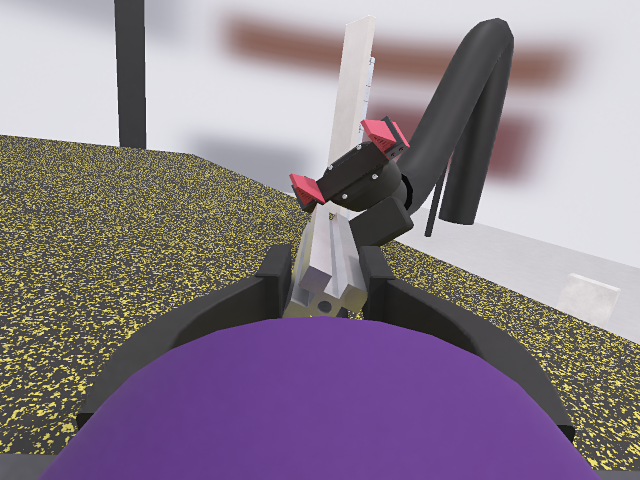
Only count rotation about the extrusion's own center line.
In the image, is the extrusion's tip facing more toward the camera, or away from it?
Away

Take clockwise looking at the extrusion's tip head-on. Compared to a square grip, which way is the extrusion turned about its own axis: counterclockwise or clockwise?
Counterclockwise

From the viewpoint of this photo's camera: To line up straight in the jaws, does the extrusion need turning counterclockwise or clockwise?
Counterclockwise

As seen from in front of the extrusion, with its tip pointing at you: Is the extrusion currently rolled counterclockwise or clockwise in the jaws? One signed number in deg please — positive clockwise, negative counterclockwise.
-26

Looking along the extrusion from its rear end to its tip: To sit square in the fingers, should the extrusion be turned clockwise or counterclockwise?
Counterclockwise
